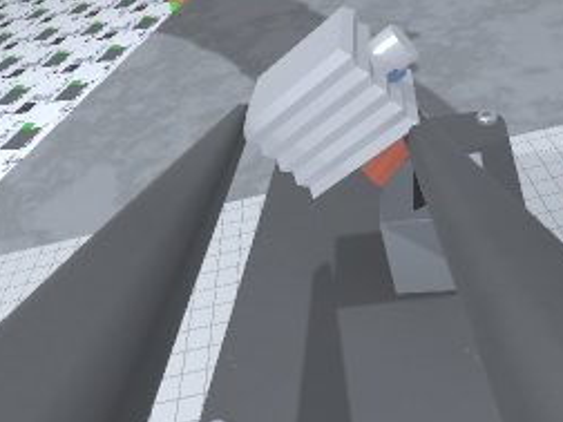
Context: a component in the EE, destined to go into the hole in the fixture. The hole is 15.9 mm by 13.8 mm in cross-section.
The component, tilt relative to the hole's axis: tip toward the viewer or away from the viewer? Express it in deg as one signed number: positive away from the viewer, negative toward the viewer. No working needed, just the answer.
-3
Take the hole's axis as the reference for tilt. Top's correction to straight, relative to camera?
3° toward the camera.
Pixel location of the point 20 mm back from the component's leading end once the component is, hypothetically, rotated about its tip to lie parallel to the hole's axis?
(377, 87)
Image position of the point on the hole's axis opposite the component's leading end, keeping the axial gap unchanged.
(427, 155)
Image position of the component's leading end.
(392, 159)
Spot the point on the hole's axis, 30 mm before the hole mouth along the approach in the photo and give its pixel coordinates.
(414, 80)
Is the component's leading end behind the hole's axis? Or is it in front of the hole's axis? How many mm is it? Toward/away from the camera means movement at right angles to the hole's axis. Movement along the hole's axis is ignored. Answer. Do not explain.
behind, 1.0 mm
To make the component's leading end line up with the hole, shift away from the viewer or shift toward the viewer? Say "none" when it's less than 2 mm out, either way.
none
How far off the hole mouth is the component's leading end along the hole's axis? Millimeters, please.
9.3 mm
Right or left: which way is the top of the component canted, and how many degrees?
Left, 30 degrees
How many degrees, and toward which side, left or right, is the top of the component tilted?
30 degrees, left
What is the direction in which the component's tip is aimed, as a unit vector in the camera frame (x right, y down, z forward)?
[0.68, 0.65, 0.33]
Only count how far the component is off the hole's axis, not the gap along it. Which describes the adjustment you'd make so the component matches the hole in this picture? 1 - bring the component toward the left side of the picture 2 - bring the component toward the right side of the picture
2
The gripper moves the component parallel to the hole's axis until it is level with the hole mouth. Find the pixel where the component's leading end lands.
(398, 188)
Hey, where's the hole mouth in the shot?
(432, 186)
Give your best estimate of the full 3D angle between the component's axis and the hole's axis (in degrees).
30°
